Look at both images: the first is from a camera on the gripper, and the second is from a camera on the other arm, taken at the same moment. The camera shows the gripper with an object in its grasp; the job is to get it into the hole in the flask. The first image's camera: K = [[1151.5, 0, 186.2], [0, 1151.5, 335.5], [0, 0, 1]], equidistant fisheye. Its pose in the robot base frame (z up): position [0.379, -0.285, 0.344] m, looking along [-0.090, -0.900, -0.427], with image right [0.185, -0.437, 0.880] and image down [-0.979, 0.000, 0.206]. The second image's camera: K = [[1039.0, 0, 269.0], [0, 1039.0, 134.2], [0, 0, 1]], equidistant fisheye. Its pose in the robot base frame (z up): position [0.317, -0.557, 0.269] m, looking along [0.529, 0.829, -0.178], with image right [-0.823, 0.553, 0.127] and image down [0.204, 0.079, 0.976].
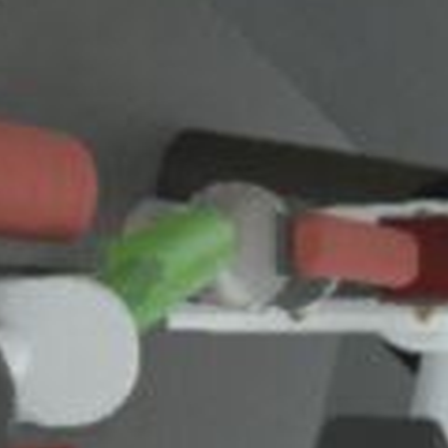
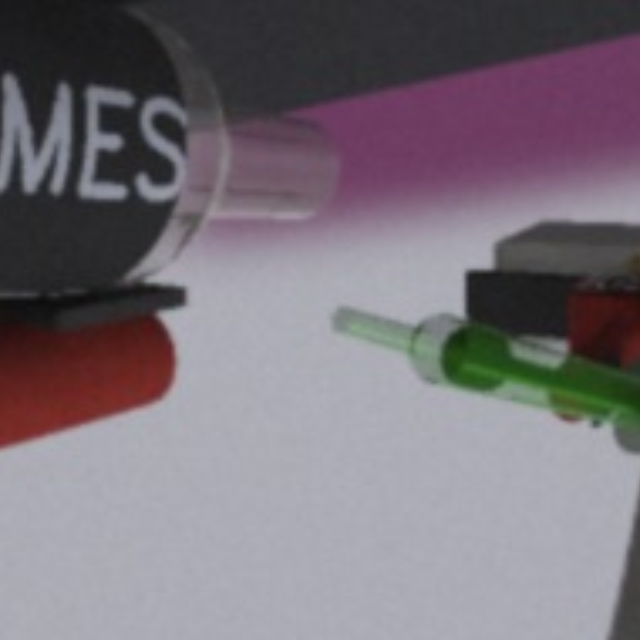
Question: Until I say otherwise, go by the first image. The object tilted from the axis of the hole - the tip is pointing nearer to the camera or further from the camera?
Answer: Further

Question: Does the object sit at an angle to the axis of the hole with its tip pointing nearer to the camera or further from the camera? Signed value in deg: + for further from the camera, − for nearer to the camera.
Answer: 16

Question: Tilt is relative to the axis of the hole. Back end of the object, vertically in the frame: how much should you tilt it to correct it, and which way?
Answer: 8°, up

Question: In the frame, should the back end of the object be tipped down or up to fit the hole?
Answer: up

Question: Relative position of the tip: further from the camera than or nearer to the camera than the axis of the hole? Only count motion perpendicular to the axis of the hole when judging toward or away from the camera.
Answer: Nearer

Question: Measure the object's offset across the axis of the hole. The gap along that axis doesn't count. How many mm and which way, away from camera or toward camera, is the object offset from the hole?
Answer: 17.6 mm toward the camera.
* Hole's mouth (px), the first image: (152, 233)
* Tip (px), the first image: (224, 228)
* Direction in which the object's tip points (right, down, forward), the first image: [0.20, -0.19, 0.96]
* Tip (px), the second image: (341, 319)
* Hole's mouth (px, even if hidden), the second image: (297, 168)
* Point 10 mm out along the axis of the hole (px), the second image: (341, 173)
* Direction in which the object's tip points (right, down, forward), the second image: [-0.67, -0.32, -0.67]
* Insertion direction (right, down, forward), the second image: [-0.55, -0.08, -0.83]
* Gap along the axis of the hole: 10.2 mm
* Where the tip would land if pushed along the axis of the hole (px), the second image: (296, 325)
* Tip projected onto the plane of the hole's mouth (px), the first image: (249, 234)
